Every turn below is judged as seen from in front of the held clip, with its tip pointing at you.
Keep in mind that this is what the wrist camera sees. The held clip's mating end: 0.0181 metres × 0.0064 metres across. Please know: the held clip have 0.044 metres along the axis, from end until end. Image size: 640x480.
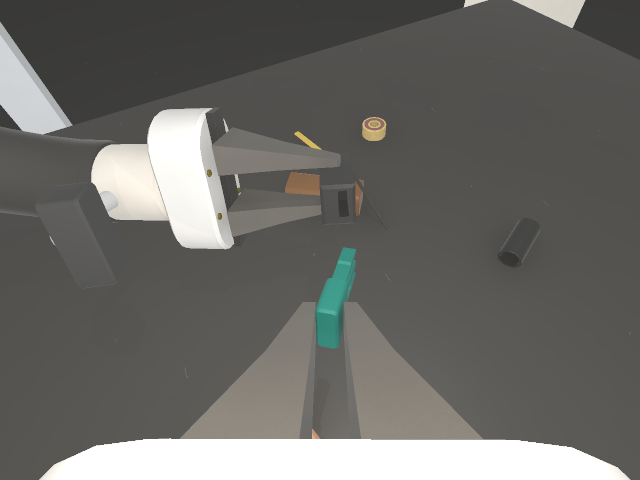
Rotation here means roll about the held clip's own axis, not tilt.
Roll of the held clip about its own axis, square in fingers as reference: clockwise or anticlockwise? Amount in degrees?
0°
